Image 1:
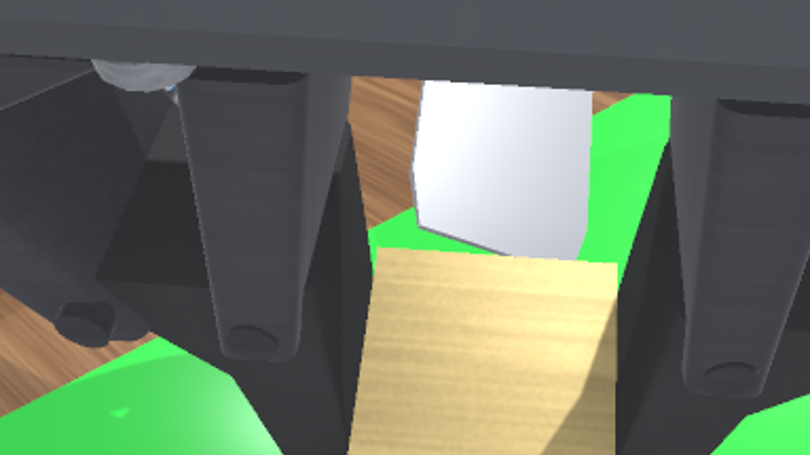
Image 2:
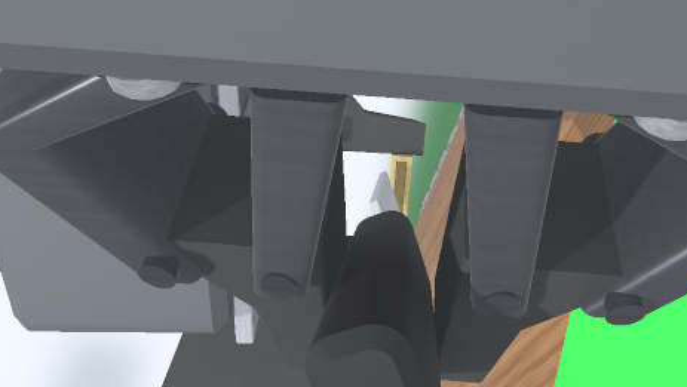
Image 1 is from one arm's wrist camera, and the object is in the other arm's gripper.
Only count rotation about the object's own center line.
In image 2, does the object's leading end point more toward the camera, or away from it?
Away
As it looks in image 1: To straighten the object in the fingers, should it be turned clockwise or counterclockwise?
Counterclockwise
